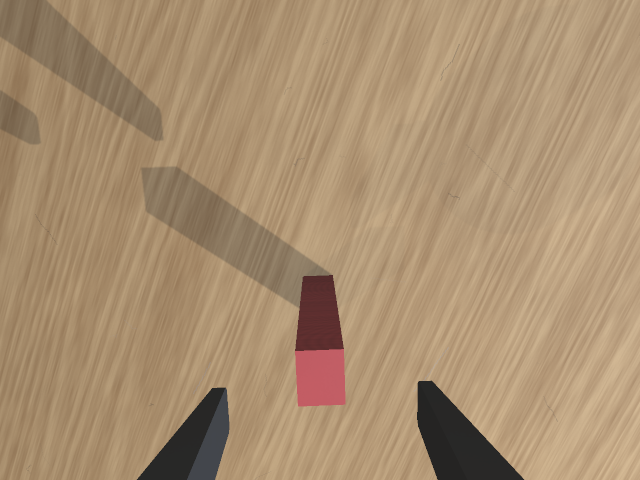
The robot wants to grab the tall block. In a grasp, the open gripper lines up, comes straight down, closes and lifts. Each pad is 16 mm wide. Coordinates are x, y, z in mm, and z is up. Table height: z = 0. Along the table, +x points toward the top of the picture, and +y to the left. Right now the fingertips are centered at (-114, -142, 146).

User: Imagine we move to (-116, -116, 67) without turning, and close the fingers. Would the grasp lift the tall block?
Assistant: No.
